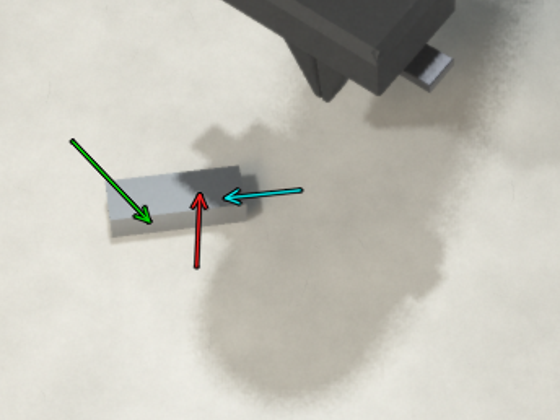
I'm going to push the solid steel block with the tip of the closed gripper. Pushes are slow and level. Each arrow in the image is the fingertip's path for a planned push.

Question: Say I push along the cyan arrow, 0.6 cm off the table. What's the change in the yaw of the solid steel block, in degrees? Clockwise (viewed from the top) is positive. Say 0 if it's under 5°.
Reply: 0
